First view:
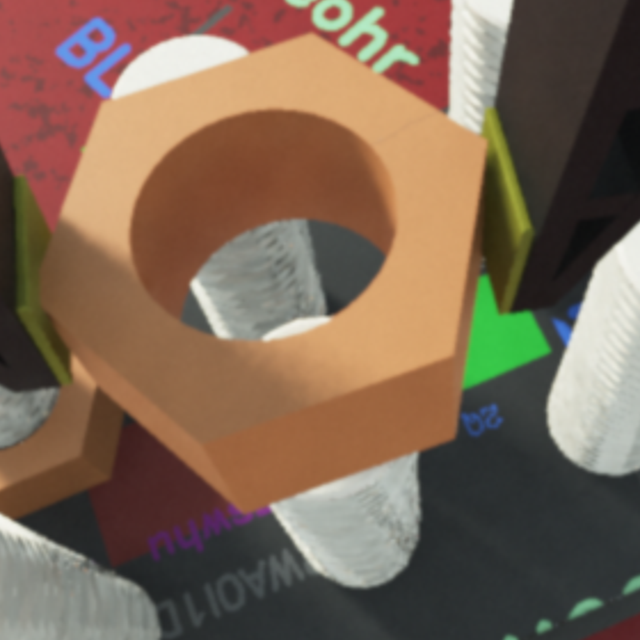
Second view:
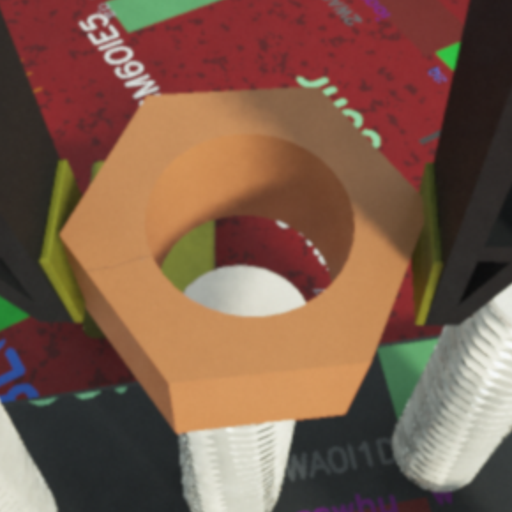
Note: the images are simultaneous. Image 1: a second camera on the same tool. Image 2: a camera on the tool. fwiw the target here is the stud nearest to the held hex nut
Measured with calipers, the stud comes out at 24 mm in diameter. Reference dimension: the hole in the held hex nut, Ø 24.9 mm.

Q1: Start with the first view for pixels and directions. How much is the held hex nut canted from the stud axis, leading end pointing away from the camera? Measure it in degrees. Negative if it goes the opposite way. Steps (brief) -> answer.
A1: If it were straight, the held hex nut would be seen about 22° from end-on
It's seen about 28° from end-on
Its tail end leans 28 - 22 = 6° away from the camera, so its leading end points toward the camera
Answer: -6
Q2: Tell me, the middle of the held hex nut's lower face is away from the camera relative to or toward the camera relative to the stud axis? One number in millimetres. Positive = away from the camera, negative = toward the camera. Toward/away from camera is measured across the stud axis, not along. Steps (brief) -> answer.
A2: The first view: leading end at (293, 316), stud at (318, 404)
The second view: leading end at (245, 291), stud at (241, 323)
Let g be the gap along the axis, d the offset away from the first view's camera, and s the offset to the right in the first view
s ≈ 0.5 mm
In the first view it looks 9.9 mm out along the axis: 0.29 g + 0.96 d - 0.01 s = 9.9
In the second view it looks 4.5 mm out along the axis: 0.48 g - 0.87 d - 0.13 s = 4.5
Solving: g = 18.2 mm, d = 4.8 mm
Answer: 4.8
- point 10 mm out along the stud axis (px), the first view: (309, 380)
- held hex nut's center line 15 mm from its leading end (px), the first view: (271, 247)
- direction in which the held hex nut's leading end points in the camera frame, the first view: [0.10, 0.48, 0.87]
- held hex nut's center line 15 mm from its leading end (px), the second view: (249, 241)
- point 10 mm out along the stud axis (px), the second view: (243, 291)
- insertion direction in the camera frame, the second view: [-0.09, 0.54, 0.84]
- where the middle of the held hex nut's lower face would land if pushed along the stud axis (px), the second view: (241, 349)
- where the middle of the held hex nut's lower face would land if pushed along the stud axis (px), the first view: (310, 368)
